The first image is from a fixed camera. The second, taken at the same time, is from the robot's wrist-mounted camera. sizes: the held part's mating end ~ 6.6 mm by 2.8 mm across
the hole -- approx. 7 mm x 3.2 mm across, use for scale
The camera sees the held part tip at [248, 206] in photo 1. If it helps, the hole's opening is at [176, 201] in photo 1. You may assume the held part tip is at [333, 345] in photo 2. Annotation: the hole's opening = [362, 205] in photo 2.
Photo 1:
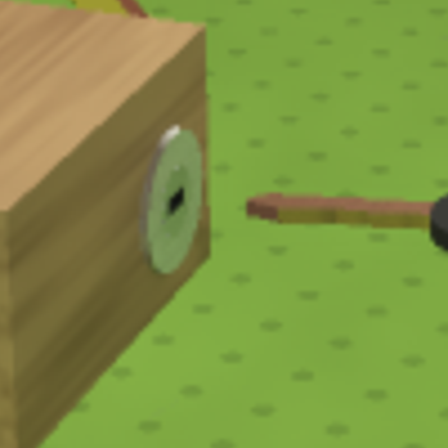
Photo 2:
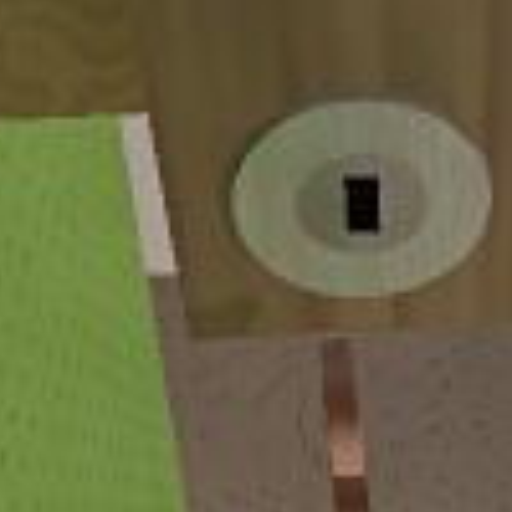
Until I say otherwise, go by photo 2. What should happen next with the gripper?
Tilt the held part's rear end 3° left and 5° closer to the camera, pivoting on its tip. Move the held part 3 mm right and 9 mm closer to the camera. Then push it straight in.
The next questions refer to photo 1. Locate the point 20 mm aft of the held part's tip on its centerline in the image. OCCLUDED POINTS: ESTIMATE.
[362, 213]
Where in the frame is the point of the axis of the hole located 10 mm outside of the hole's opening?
[231, 209]
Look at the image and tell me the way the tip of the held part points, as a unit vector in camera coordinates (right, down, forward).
[-0.93, -0.03, 0.35]
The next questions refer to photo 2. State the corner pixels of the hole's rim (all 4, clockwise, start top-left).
[343, 177], [377, 175], [380, 232], [347, 233]
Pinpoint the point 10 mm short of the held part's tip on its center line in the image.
[343, 431]
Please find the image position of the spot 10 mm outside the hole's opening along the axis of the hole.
[366, 278]
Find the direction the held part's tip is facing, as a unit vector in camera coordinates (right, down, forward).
[-0.12, -0.79, 0.61]
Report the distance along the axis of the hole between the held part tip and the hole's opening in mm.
9 mm
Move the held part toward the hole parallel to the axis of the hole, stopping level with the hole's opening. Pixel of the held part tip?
[331, 276]
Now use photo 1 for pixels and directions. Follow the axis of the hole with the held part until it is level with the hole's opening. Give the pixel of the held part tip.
[196, 199]
